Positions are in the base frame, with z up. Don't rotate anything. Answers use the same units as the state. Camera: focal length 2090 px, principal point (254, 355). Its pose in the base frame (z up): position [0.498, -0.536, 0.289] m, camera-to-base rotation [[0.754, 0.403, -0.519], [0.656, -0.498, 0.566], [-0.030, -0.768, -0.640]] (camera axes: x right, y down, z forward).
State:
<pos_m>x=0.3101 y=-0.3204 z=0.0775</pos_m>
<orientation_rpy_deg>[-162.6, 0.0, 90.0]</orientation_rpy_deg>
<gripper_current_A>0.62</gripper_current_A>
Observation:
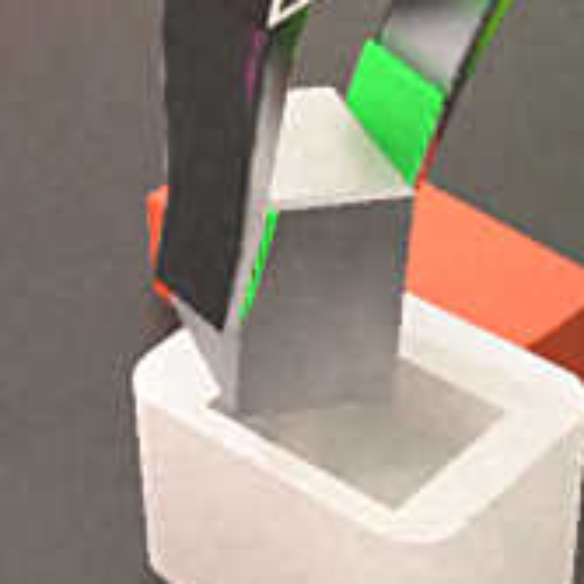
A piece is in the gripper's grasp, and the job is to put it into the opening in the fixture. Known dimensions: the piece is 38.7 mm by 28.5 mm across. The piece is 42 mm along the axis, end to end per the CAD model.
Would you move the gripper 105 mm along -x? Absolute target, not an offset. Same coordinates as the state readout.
x=0.2051 y=-0.3204 z=0.0775
